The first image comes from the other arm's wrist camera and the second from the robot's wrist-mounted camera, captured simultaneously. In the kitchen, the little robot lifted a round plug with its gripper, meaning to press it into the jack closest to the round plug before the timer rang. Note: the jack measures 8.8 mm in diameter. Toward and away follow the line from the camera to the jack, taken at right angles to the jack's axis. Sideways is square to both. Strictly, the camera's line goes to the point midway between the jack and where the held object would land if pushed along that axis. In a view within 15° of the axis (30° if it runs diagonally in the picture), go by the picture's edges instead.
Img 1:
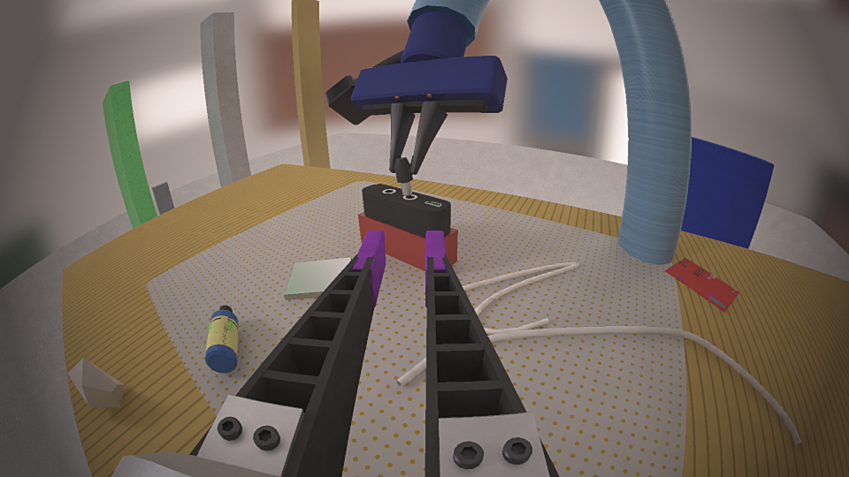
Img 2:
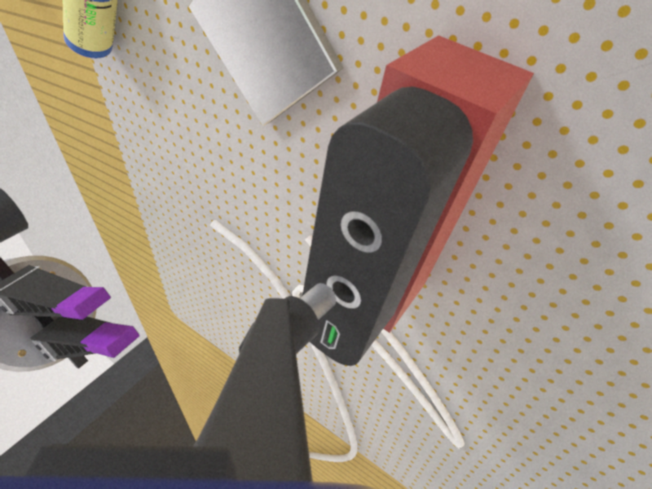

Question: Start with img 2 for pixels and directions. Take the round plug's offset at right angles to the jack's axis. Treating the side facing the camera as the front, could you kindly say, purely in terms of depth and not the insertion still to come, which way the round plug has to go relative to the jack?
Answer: Toward the front
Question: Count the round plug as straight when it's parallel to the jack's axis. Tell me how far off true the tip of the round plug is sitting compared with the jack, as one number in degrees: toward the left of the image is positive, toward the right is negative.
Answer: -4°
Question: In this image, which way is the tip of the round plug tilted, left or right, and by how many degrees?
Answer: Right, 4 degrees
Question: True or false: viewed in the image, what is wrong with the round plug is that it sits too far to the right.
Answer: False
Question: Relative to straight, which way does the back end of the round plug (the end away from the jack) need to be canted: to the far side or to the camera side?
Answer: Far side
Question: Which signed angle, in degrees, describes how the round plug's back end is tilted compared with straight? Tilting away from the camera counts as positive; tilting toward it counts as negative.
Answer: -7°
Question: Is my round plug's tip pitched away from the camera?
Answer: Yes.
